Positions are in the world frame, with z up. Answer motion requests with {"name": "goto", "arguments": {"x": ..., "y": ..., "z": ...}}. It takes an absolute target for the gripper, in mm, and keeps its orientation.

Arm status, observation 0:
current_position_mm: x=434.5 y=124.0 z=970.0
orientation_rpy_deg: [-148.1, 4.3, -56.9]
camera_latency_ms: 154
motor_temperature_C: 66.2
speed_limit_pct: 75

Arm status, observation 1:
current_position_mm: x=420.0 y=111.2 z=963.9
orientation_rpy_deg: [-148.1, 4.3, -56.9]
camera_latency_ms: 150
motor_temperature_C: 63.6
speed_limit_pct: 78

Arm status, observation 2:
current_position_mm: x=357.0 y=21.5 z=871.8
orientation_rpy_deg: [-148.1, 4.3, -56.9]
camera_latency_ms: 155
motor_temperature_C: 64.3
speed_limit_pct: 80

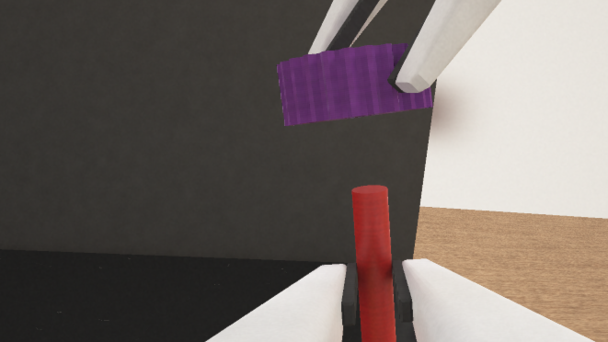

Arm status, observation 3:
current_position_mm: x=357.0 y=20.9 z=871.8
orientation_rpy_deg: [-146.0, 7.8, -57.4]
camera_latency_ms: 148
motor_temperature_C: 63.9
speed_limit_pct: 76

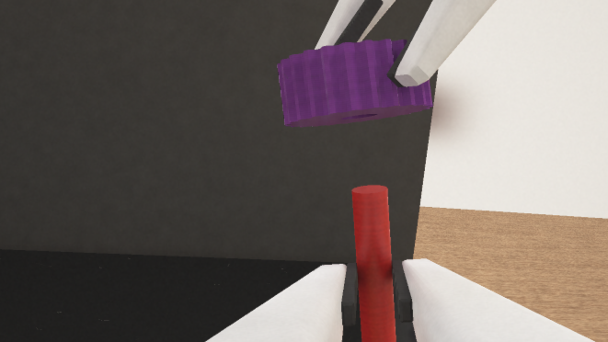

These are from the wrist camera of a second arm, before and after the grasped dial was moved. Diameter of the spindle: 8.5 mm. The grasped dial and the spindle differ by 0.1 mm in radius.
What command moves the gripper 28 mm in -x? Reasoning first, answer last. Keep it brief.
Now at x=357.0 y=20.9 z=871.8
Move by x=-28.0 y=0.0 z=0.0
x: 357.0 - 28.0 = 329.0
y: 20.9 + 0.0 = 20.9
z: 871.8 + 0.0 = 871.8
Final answer: {"name": "goto", "arguments": {"x": 329.0, "y": 20.9, "z": 871.8}}
